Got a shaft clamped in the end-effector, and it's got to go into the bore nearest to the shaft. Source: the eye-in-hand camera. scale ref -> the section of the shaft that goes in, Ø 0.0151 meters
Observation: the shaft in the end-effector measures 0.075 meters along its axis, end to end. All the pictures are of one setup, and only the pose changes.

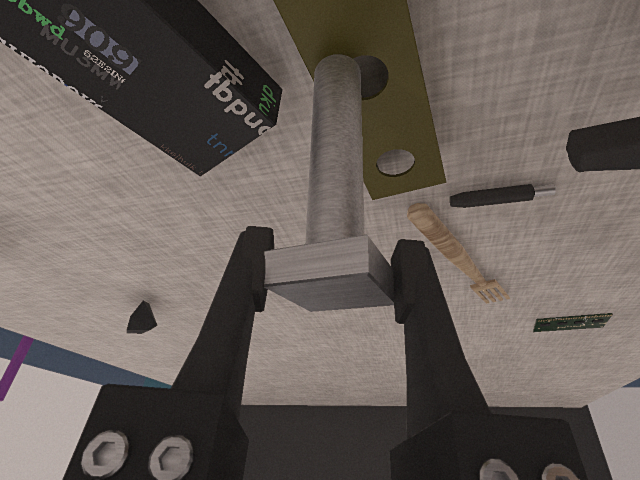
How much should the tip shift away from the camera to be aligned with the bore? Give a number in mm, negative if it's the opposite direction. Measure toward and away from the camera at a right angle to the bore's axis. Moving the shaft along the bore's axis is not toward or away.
4.1
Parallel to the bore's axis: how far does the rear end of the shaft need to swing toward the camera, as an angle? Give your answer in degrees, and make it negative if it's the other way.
8
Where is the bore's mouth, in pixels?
[364, 79]

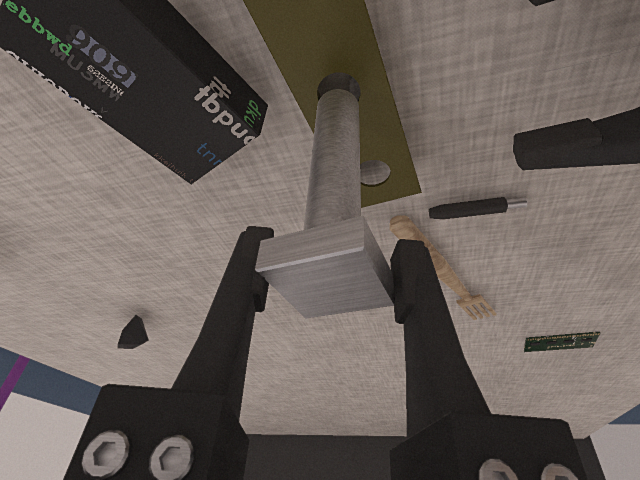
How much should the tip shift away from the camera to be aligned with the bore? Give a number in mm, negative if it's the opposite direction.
0.0
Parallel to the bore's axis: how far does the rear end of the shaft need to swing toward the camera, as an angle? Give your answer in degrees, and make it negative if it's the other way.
0
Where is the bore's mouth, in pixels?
[338, 93]

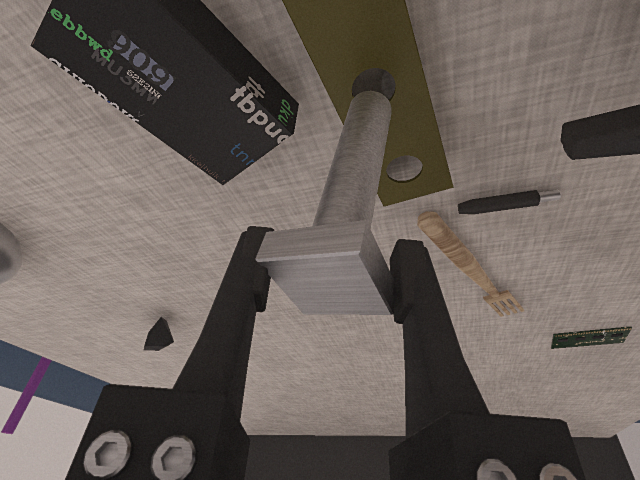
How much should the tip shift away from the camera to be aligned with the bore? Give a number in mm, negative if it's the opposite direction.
-0.7
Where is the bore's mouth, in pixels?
[373, 89]

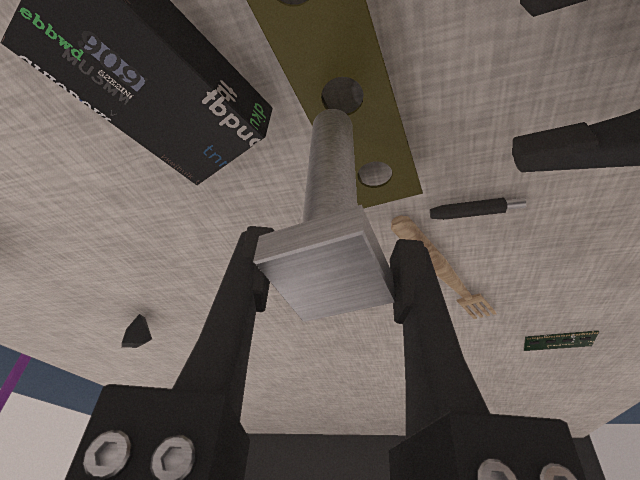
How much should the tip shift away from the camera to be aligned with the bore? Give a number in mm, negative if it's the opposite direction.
-5.2
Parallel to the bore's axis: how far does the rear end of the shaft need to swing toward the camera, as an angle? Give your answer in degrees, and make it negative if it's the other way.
-8
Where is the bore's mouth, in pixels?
[342, 97]

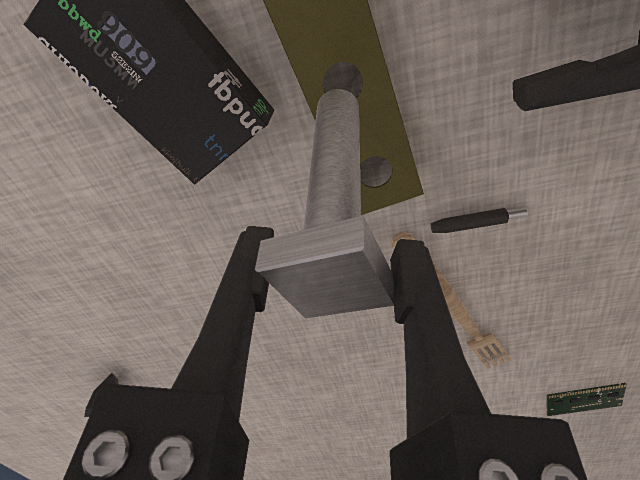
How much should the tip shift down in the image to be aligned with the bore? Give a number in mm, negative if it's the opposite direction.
-3.3
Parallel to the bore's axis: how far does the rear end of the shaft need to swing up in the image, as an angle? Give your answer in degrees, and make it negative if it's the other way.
16
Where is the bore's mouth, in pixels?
[342, 84]

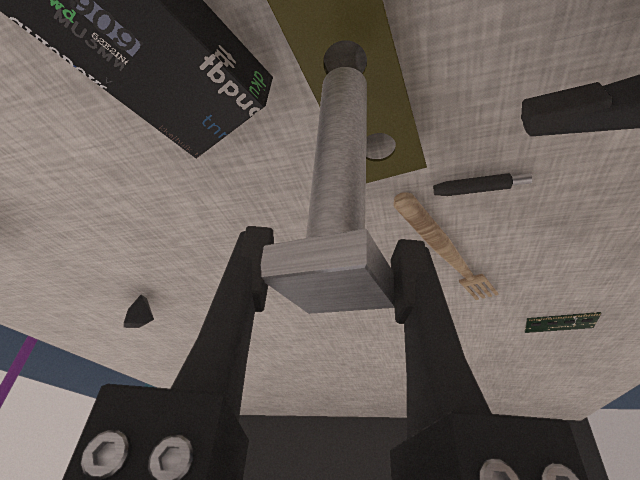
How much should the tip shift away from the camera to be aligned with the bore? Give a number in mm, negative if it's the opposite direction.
1.6
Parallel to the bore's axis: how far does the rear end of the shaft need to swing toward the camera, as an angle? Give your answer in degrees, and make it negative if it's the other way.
6
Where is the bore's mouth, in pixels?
[344, 63]

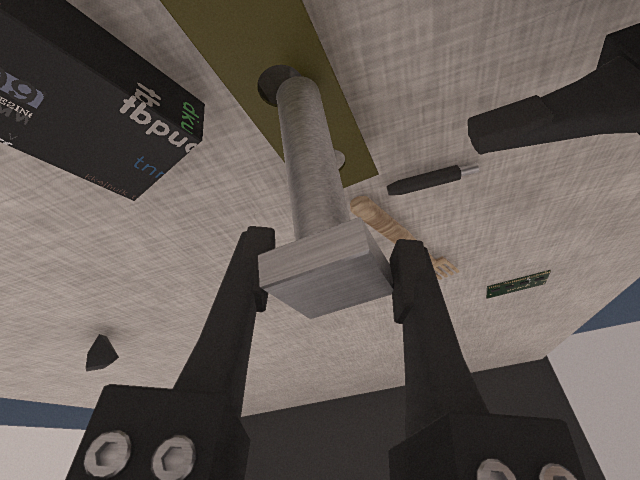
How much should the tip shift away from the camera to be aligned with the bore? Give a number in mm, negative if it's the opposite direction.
-1.5
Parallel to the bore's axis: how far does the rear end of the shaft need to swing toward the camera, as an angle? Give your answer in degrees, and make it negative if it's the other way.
0
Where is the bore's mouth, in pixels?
[281, 87]

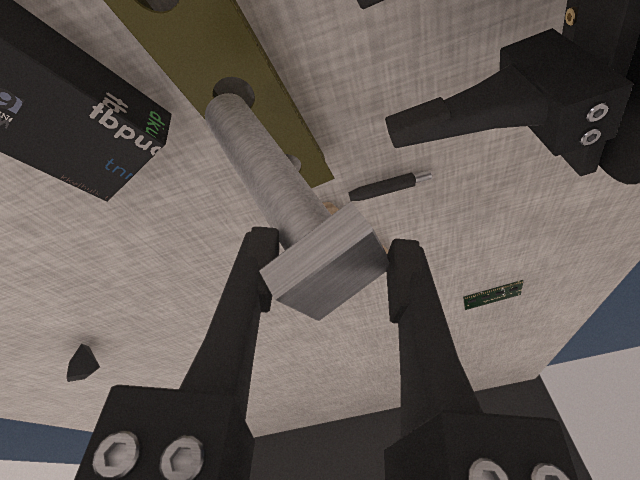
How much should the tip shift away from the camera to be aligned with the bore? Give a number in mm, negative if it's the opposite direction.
7.3
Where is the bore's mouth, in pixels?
[233, 96]
